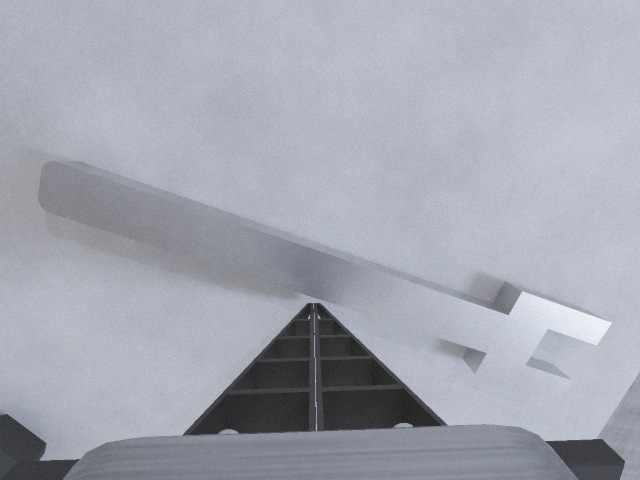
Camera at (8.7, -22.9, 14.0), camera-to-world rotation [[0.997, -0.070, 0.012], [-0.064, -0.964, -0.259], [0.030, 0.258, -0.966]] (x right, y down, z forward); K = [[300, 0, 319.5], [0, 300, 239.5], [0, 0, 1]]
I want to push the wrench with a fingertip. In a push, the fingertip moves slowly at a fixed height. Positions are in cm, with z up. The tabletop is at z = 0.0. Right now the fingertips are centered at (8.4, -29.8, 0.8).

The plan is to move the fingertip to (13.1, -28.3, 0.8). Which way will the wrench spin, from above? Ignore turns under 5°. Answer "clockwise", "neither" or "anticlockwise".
neither
